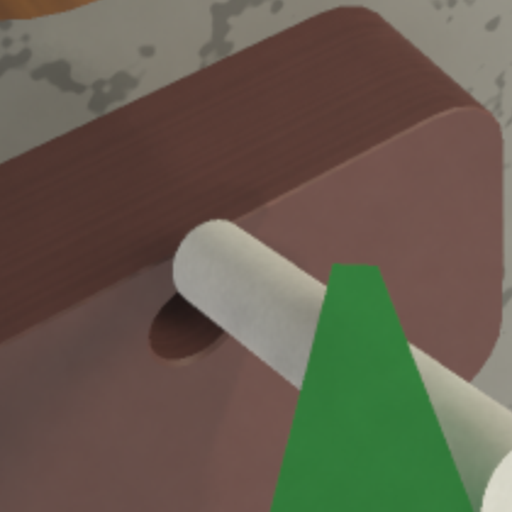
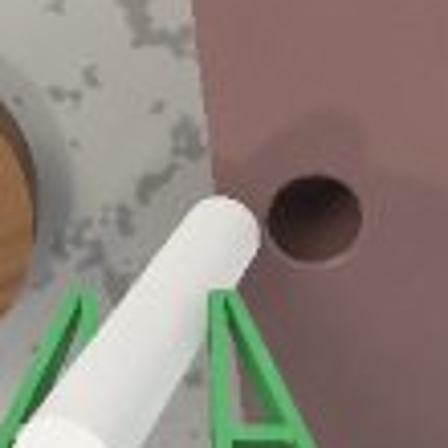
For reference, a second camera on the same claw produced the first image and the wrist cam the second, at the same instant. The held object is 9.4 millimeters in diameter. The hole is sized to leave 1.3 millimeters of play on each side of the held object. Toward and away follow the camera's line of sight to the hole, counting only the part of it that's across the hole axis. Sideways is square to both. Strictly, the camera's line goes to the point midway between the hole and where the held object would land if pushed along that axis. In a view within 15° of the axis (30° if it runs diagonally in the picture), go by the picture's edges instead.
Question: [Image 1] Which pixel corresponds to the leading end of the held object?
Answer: (210, 261)
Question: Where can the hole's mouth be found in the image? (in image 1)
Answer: (197, 320)
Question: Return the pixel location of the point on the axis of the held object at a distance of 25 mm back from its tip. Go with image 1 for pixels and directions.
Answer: (338, 355)
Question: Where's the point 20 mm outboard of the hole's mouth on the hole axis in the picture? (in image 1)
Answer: (290, 445)
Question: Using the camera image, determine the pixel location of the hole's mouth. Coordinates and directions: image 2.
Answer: (315, 222)
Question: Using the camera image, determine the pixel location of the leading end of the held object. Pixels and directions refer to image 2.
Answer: (222, 232)
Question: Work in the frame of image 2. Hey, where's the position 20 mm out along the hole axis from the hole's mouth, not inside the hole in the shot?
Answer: (338, 296)
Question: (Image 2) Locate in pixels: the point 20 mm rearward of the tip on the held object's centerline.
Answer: (175, 302)
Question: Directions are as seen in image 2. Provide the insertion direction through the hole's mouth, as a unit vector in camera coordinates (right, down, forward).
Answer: [0.01, -0.30, 0.95]
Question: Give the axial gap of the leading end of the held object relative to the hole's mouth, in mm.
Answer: 3.0
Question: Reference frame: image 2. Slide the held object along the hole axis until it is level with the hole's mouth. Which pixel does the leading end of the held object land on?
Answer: (221, 222)
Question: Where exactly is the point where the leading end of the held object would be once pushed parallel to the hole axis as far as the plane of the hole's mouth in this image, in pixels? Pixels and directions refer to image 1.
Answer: (197, 244)
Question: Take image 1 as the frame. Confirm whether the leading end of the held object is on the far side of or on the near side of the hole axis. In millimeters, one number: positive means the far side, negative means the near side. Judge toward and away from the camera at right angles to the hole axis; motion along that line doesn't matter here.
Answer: -10.7
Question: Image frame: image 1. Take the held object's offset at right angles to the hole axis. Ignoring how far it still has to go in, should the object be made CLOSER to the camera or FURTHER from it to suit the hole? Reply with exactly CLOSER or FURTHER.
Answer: FURTHER
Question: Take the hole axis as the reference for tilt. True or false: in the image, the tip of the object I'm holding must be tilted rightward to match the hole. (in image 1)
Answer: True
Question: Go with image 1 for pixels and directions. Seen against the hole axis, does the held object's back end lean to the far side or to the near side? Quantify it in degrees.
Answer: 16 degrees to the near side
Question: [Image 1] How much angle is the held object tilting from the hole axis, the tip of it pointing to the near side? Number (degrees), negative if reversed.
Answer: -16
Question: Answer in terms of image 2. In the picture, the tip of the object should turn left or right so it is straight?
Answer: left
